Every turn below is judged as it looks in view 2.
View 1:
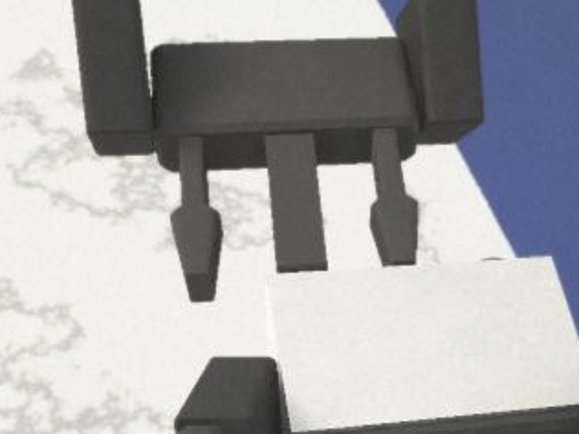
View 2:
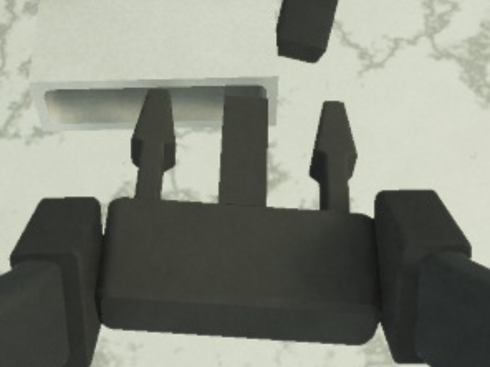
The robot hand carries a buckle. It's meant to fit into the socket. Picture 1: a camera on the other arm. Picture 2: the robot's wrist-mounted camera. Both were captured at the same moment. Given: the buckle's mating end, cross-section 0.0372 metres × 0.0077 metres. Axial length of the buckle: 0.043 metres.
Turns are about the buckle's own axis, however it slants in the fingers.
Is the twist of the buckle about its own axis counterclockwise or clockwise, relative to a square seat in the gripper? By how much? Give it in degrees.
4.4° clockwise
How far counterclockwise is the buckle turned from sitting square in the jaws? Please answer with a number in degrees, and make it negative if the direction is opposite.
-4.4
